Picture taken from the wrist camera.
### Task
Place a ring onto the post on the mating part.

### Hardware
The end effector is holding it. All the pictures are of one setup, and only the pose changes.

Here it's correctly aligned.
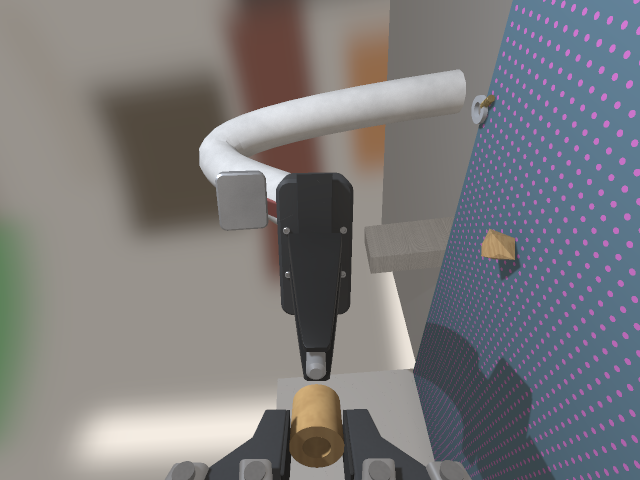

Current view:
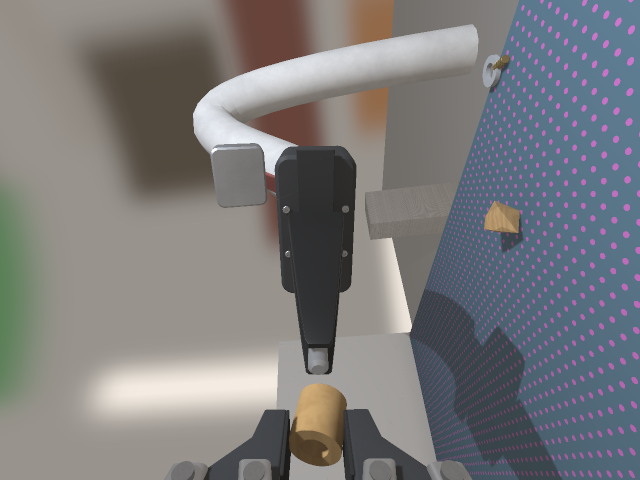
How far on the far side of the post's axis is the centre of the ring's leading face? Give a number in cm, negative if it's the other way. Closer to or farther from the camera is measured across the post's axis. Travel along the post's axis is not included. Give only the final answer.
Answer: -0.05
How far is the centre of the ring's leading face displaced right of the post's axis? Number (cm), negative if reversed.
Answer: 0.13
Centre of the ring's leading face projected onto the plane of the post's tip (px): (322, 369)
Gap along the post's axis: 1.21 cm

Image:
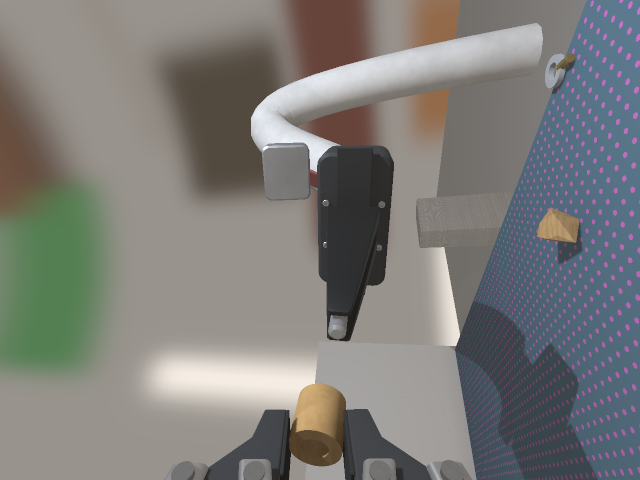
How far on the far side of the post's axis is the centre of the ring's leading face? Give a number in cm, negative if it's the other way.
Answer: 0.09
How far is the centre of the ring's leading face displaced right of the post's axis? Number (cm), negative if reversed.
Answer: -0.14
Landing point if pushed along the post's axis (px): (332, 335)
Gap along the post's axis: 2.98 cm

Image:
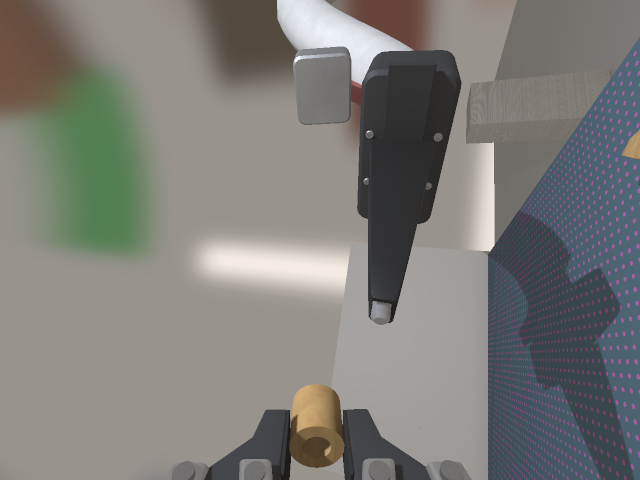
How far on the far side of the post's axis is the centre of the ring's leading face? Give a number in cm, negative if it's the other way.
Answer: 0.13
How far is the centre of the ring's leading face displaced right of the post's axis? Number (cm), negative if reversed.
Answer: -1.59
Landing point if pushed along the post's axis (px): (337, 313)
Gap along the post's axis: 3.30 cm

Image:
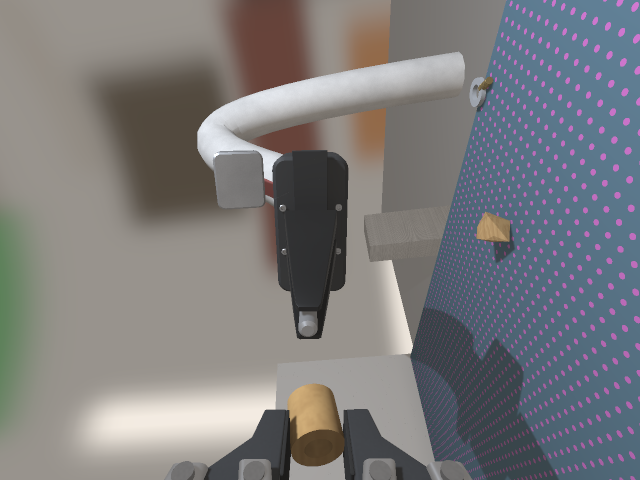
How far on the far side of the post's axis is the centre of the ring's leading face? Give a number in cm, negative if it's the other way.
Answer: 0.86
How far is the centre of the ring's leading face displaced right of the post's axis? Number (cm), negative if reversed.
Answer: 0.15
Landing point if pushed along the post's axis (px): (311, 350)
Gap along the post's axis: 2.32 cm

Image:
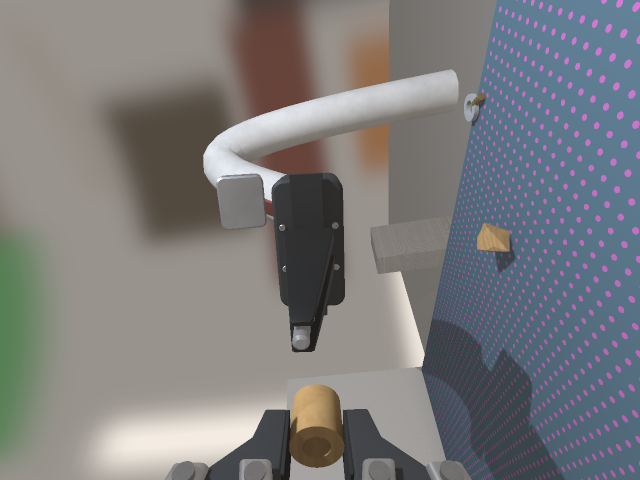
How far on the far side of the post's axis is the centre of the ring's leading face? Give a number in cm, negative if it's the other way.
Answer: -0.06
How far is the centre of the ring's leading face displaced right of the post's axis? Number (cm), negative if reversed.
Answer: 0.64
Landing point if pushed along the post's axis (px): (316, 343)
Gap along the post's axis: 2.96 cm

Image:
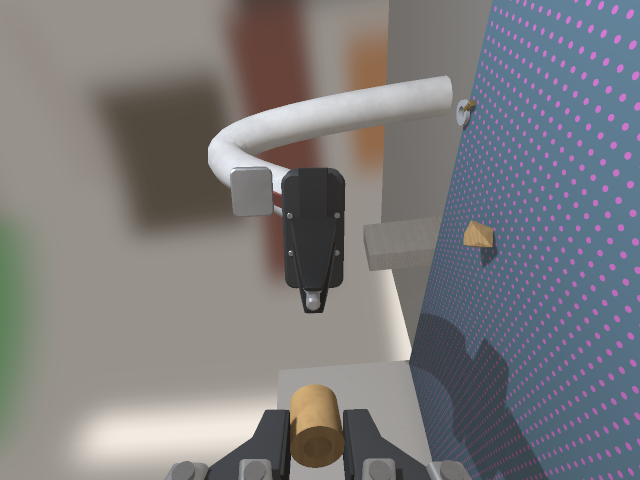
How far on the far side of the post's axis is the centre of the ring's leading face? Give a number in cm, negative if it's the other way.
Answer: 0.00
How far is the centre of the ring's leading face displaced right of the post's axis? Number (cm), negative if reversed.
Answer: 0.02
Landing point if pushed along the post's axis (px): (313, 305)
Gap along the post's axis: 5.99 cm

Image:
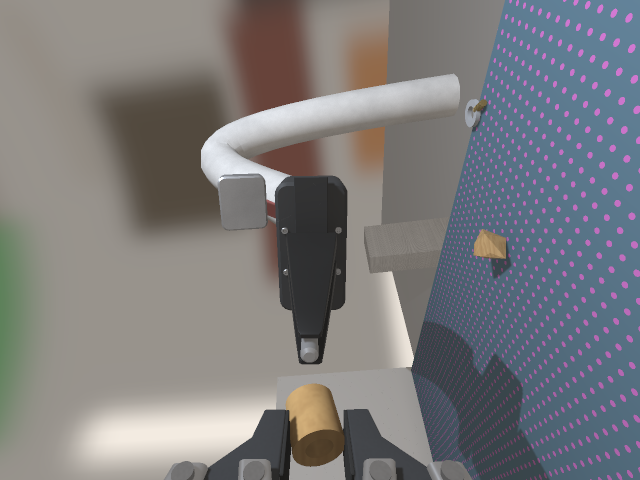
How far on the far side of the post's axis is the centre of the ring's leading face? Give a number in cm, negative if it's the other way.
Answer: -0.48
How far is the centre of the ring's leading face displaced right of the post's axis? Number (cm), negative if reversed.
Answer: 0.02
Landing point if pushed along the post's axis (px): (310, 346)
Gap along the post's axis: 2.61 cm
